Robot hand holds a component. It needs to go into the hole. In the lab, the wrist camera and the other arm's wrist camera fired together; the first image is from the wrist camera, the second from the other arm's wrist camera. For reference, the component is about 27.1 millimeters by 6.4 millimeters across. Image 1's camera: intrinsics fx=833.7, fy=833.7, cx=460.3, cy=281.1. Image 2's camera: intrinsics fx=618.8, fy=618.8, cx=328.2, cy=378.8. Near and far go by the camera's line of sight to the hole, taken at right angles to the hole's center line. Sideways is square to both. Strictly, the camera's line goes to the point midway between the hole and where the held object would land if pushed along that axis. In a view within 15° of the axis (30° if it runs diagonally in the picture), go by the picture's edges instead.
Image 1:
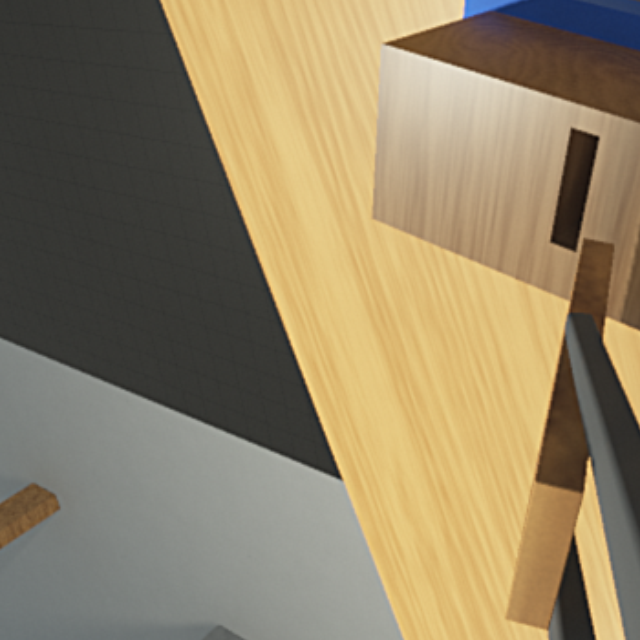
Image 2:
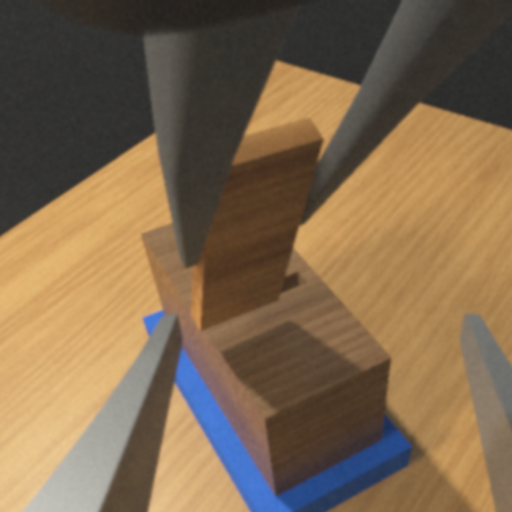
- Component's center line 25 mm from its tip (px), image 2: (242, 264)
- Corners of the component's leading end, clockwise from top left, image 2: (191, 314), (269, 284), (278, 300), (200, 331)
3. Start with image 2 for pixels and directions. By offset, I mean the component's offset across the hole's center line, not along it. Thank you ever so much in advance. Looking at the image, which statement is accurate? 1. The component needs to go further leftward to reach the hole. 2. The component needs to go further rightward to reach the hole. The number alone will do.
2
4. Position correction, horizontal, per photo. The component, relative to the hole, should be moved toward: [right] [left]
Right
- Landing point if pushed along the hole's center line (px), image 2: (239, 330)
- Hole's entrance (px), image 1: (573, 192)
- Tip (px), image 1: (586, 297)
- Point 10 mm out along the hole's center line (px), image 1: (552, 207)
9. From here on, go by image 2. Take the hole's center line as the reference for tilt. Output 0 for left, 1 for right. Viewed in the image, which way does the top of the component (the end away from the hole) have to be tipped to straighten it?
0
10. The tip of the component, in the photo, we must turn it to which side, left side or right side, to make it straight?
right
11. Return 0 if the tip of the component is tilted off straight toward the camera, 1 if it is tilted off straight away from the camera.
1
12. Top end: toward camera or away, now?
toward
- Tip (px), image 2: (235, 307)
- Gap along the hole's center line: 10.4 mm
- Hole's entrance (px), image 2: (268, 291)
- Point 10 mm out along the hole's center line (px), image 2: (266, 268)
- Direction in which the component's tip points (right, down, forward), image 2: [-0.21, 0.37, 0.91]
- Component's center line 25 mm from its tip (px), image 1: (574, 364)
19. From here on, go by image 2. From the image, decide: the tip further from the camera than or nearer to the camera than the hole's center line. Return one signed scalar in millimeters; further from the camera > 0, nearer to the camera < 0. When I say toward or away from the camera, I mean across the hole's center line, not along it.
-16.8
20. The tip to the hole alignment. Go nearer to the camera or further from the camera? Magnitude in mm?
16.8 mm further
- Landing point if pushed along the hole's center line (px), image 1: (606, 277)
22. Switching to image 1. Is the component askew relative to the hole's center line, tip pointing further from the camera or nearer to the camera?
Further
